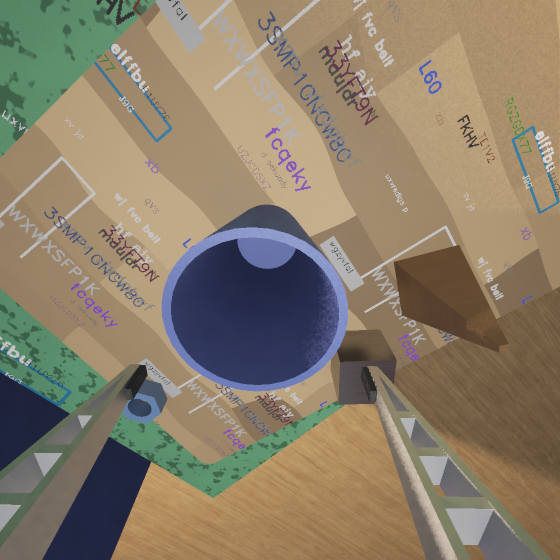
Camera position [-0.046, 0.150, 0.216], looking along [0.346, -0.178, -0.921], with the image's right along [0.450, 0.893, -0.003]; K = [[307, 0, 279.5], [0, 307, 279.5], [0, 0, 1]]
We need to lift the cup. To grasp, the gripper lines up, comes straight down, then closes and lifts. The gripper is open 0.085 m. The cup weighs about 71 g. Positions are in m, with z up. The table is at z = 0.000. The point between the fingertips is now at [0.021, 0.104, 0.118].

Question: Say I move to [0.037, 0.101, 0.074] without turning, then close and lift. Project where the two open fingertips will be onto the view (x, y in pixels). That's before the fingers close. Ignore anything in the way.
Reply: [190, 340] and [345, 341]

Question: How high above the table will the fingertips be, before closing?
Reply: 0.074 m

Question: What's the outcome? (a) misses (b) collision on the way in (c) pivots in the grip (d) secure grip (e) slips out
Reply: e
